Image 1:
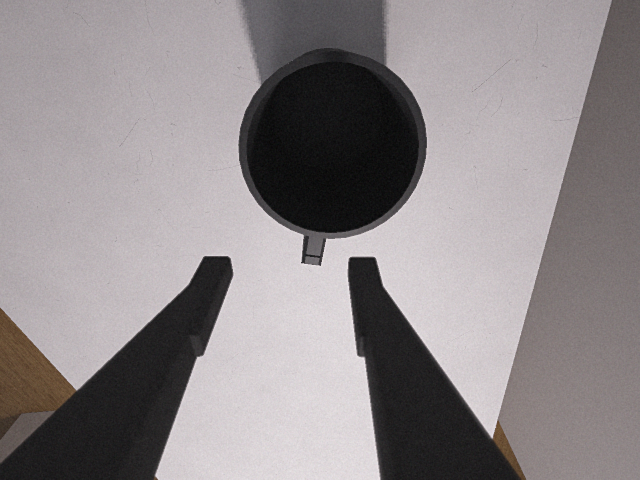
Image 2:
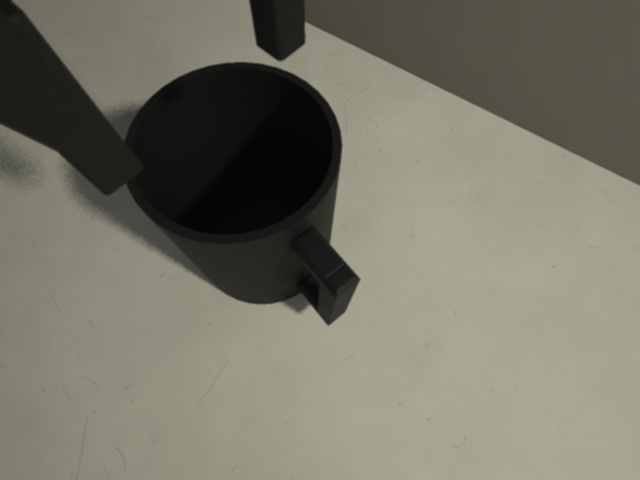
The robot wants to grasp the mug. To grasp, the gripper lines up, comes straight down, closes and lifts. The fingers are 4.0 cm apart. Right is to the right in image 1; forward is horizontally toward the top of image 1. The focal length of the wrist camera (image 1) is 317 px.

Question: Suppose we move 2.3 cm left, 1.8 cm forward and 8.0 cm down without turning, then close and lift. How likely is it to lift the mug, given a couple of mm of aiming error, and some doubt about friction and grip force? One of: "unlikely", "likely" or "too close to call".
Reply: likely

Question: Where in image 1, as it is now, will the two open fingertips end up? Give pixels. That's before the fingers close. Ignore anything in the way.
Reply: (219, 149) and (294, 150)

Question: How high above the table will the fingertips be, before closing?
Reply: 7.1 cm

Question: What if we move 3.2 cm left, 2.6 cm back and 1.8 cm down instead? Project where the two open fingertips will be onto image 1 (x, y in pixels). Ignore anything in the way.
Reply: (178, 289) and (269, 289)

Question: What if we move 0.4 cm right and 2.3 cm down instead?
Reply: (255, 232) and (353, 233)

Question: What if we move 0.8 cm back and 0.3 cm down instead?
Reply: (237, 279) and (346, 279)

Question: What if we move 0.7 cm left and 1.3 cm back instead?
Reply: (218, 295) and (327, 295)

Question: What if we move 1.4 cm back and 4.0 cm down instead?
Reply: (256, 240) and (340, 240)

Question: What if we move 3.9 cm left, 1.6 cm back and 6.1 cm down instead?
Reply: (191, 222) and (265, 222)

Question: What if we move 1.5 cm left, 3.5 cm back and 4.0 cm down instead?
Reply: (232, 273) and (310, 273)

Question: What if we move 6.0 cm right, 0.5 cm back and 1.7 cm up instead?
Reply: (415, 311) and (544, 311)
